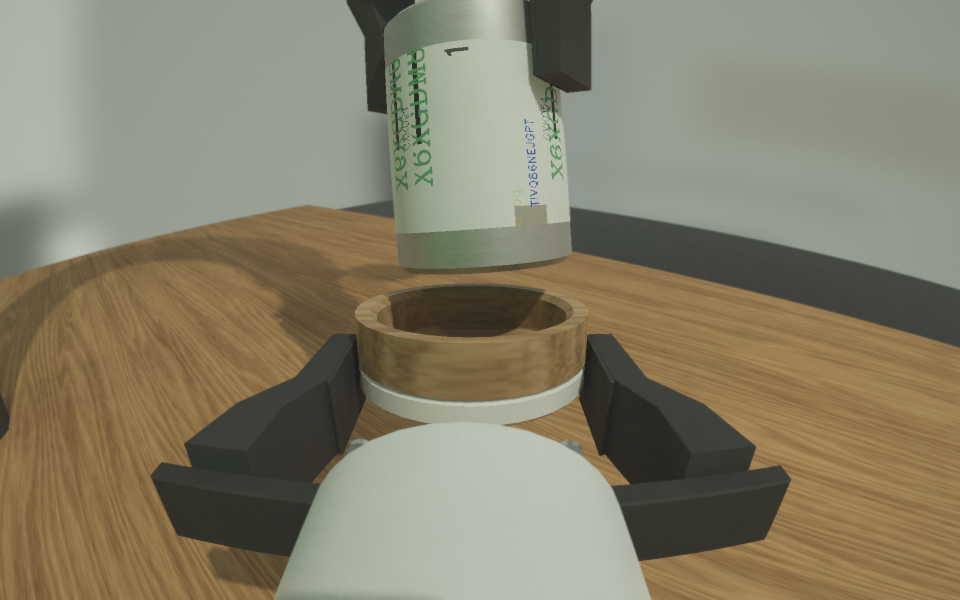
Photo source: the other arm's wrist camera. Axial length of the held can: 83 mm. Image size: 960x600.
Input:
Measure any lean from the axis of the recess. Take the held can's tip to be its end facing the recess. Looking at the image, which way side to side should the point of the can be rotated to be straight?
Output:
Left

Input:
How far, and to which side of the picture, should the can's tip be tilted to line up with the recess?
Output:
4° to the left

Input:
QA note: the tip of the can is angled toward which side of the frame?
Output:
Right

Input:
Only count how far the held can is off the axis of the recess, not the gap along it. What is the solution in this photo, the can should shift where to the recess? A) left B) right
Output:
A

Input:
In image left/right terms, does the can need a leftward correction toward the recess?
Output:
Yes

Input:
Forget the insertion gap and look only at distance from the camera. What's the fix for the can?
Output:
Move it toward the camera.

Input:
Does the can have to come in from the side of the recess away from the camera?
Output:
Yes

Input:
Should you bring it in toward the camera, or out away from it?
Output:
In toward the camera

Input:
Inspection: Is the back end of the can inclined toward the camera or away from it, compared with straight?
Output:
The back end is inclined 3° away from the camera.

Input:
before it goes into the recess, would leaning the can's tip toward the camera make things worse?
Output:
yes
